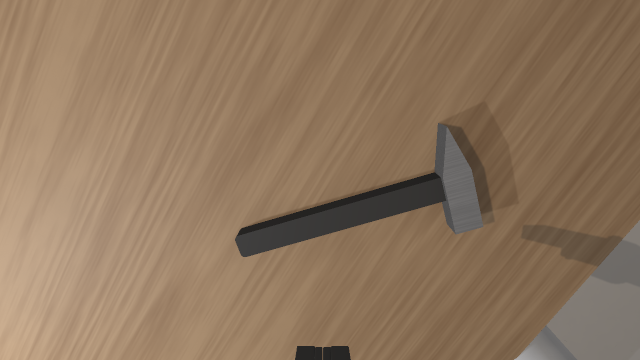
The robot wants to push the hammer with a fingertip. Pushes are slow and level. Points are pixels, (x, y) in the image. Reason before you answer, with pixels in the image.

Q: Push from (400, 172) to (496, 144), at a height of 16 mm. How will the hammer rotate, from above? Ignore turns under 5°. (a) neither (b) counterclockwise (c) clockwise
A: Center of mass: (441, 190)
Looking along the push, its line passes 25 mm left of the center of mass.
Pushing on the left turns it clockwise.
Answer: c
